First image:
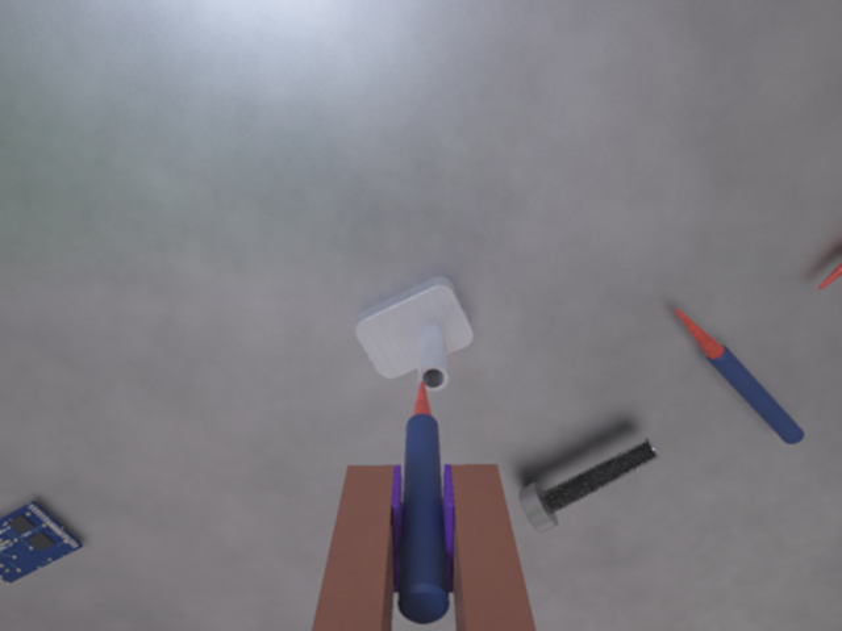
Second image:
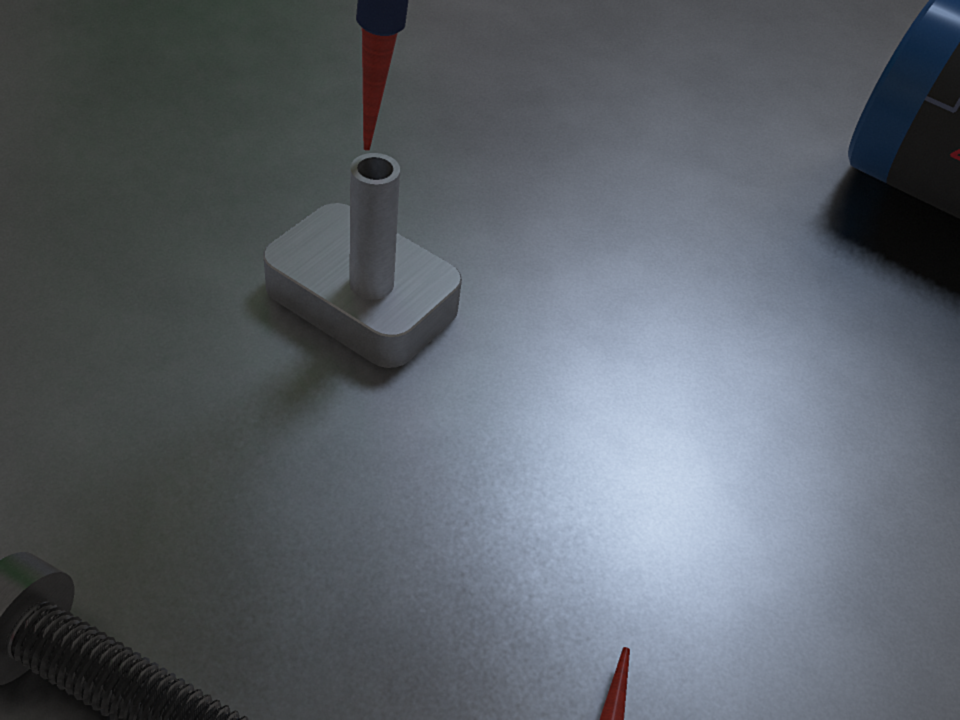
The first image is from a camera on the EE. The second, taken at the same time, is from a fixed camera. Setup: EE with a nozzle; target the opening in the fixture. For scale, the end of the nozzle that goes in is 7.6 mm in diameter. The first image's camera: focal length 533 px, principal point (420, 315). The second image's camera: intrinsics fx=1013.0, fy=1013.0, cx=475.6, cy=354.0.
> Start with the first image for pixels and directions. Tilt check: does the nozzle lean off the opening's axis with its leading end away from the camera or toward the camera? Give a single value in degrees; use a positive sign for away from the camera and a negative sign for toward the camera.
5
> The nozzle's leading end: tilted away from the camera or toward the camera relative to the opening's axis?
Away
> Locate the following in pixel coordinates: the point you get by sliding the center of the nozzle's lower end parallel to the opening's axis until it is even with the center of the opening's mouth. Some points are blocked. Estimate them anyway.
(421, 379)
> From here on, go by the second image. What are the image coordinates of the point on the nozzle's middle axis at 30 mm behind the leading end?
(380, 26)
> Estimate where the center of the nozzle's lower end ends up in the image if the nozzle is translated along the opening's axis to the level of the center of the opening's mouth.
(366, 157)
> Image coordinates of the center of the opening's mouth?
(375, 168)
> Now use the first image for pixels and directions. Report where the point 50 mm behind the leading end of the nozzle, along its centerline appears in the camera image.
(422, 463)
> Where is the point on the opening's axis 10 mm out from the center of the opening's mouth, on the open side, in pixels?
(433, 392)
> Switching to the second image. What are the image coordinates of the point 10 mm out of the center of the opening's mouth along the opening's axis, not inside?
(376, 131)
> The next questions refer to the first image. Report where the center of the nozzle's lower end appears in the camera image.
(422, 382)
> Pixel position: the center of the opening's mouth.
(433, 378)
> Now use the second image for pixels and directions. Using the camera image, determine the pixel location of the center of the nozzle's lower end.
(366, 148)
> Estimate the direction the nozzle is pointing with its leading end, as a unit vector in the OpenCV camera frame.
[-0.17, 0.68, 0.71]
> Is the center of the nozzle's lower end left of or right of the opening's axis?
Left
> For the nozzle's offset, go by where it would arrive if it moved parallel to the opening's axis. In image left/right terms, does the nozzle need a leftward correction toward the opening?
No
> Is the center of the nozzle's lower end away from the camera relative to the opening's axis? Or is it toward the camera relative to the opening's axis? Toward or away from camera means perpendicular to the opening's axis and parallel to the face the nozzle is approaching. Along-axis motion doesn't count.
Away
